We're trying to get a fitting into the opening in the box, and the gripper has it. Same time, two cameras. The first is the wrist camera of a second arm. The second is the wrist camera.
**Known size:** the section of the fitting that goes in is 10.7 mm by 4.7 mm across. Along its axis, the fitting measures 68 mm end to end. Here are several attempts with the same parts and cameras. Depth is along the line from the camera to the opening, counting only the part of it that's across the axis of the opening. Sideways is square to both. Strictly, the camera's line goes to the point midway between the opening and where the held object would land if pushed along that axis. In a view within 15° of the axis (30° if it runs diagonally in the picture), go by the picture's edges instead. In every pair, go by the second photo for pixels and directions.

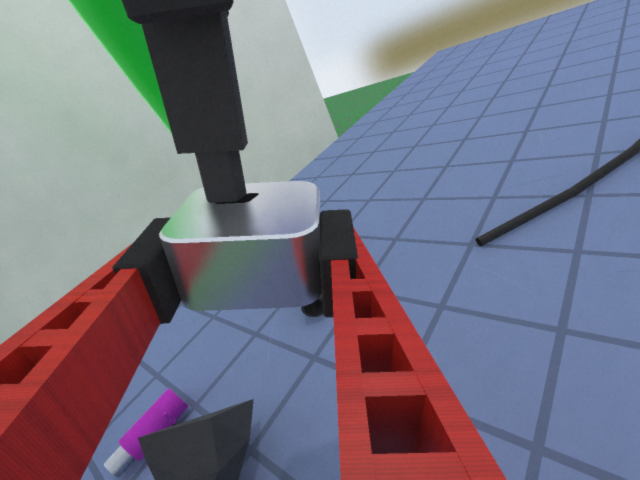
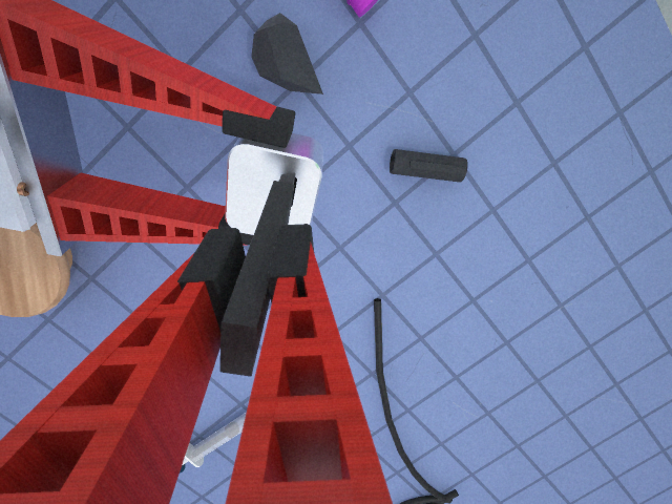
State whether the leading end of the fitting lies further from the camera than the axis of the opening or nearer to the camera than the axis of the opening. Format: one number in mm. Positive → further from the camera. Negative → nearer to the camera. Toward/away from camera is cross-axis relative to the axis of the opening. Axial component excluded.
-2.4
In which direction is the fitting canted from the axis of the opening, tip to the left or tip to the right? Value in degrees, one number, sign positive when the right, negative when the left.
1
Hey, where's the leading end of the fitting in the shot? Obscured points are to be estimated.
(286, 185)
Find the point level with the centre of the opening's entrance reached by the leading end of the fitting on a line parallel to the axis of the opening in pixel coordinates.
(286, 184)
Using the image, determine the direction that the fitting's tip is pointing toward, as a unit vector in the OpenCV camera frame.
[0.03, -0.61, 0.79]

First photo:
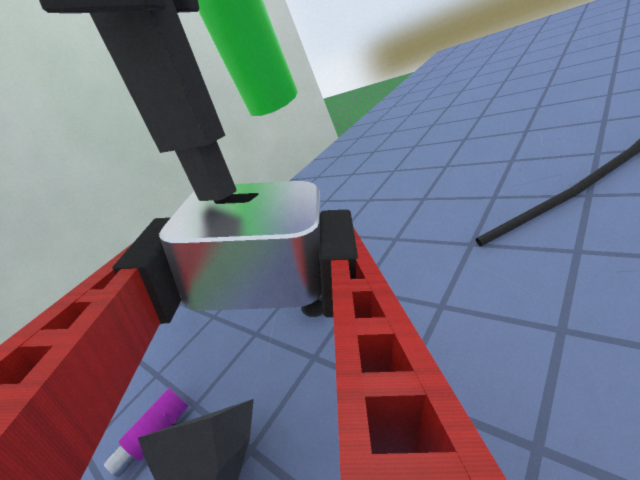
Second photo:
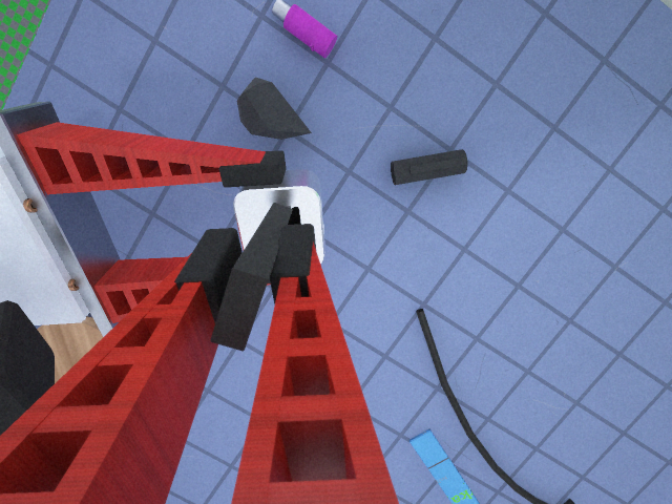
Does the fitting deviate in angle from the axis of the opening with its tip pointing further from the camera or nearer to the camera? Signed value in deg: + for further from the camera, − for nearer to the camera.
11
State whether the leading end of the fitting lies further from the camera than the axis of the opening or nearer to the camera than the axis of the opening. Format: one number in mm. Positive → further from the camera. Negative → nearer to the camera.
-2.1
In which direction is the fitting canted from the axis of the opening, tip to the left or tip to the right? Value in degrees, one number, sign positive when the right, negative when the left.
3
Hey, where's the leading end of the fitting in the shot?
(280, 217)
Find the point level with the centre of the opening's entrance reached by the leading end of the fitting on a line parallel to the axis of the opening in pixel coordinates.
(280, 214)
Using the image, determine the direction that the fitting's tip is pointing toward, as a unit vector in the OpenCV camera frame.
[-0.04, -0.33, 0.94]

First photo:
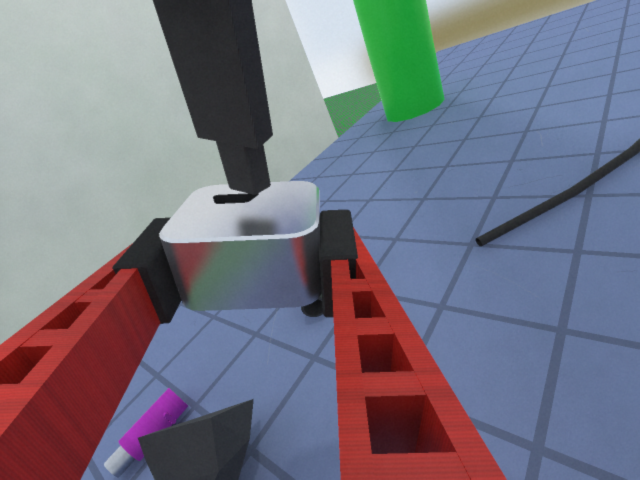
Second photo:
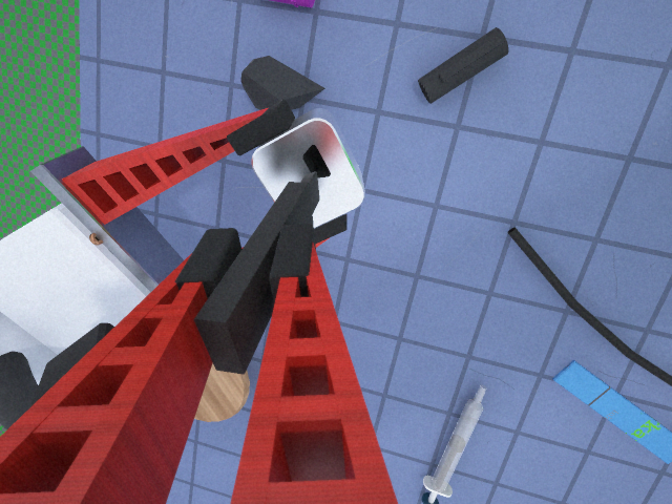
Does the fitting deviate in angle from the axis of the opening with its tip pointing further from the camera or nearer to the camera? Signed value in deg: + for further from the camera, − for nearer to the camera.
-8
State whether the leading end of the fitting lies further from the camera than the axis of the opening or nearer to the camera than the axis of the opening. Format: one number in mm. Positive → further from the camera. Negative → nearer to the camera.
6.2
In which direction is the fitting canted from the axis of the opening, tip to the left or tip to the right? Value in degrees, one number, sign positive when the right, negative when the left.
11
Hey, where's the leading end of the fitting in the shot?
(312, 185)
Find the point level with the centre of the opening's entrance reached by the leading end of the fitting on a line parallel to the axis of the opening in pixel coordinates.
(312, 181)
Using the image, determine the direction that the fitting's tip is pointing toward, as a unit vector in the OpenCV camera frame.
[0.20, -0.60, 0.78]

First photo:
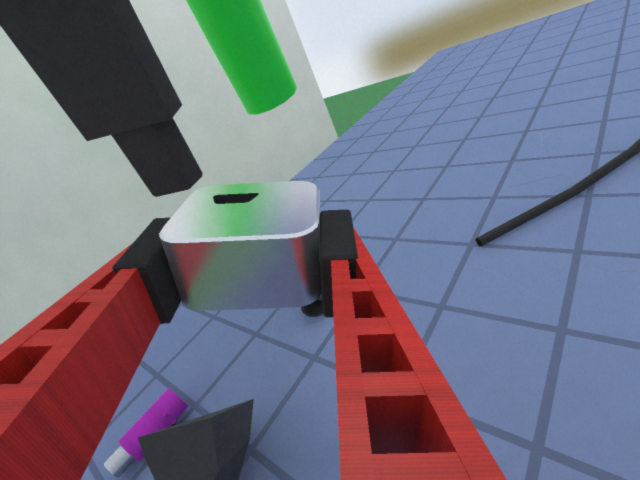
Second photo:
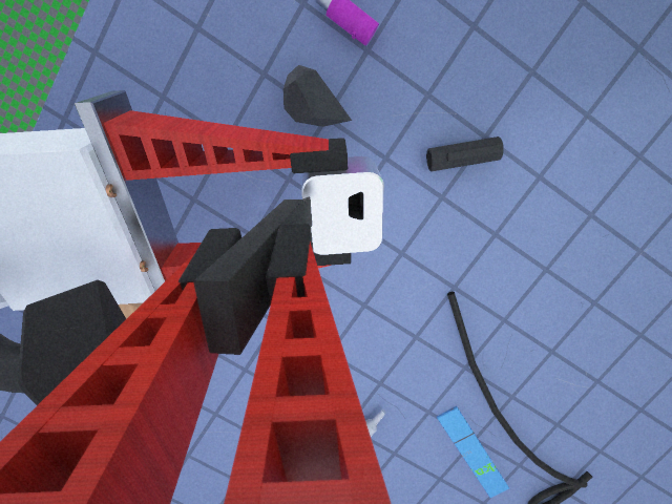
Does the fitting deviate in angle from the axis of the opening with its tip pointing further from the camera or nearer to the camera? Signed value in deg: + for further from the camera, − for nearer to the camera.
11
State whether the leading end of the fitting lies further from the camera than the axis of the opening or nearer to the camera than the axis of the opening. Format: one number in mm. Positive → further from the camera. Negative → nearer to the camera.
-5.5
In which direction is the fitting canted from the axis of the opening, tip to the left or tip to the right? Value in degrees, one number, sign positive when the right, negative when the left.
11
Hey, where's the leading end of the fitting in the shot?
(305, 211)
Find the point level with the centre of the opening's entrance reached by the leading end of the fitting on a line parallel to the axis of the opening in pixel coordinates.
(305, 198)
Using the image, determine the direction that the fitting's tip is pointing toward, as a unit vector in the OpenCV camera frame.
[0.15, -0.39, 0.91]

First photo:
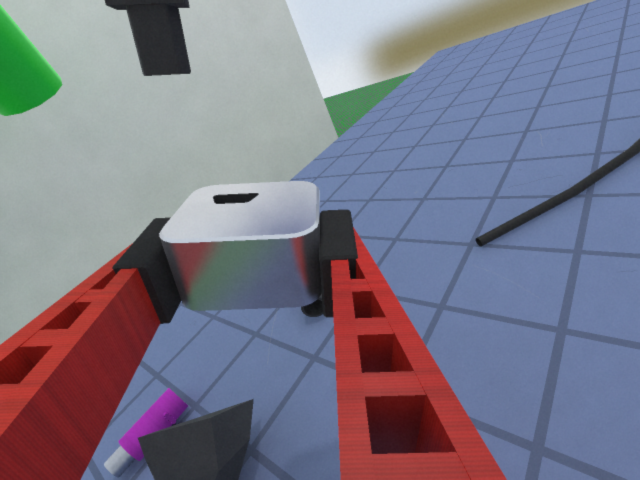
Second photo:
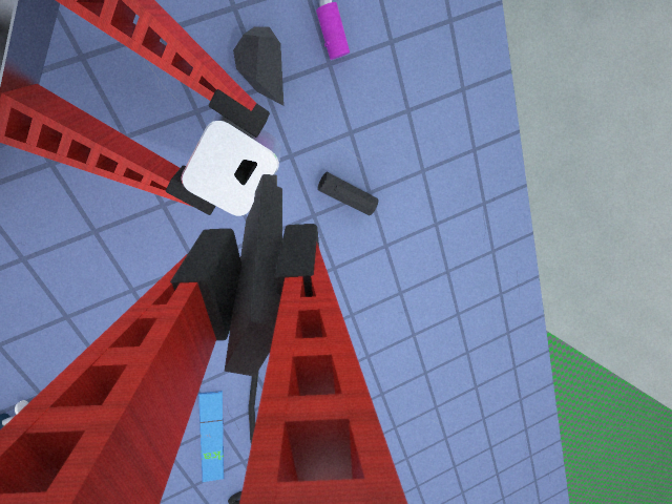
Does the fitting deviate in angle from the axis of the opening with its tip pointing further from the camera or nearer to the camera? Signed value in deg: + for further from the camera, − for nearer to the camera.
-1
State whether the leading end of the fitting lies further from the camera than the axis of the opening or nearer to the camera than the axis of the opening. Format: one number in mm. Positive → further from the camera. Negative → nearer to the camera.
-9.9
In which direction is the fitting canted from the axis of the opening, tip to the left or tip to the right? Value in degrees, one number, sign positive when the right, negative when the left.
-4
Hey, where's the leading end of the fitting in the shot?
(265, 185)
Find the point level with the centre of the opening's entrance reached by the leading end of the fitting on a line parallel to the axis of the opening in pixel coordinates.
(271, 155)
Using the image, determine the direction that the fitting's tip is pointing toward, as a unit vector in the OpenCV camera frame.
[-0.12, -0.60, 0.79]

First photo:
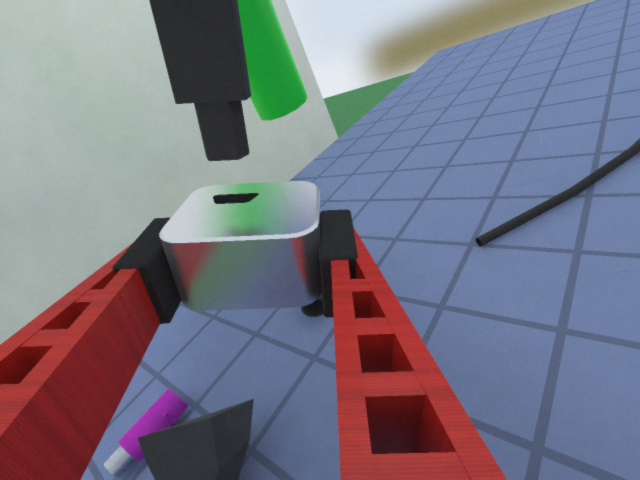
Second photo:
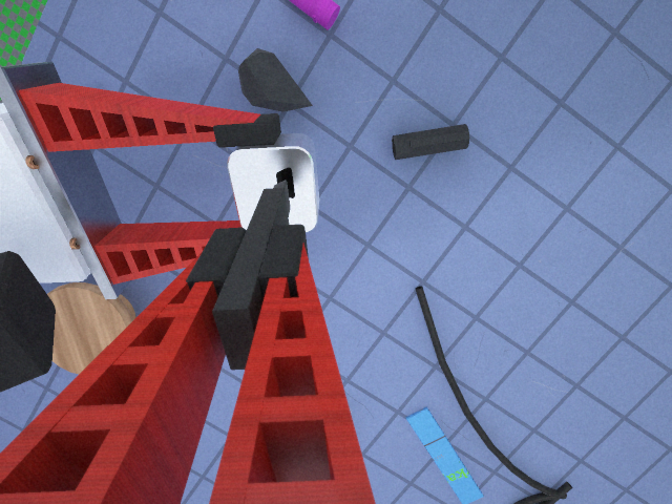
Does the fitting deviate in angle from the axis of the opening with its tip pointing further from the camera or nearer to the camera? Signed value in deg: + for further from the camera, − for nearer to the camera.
0
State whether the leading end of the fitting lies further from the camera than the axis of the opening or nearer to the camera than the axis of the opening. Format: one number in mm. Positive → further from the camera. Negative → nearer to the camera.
0.0
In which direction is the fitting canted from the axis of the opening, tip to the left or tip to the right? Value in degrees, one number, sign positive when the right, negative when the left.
0
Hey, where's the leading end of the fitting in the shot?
(282, 194)
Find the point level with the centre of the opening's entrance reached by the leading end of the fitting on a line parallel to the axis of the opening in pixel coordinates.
(285, 183)
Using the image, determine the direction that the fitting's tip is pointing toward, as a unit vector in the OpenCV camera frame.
[-0.01, -0.53, 0.85]
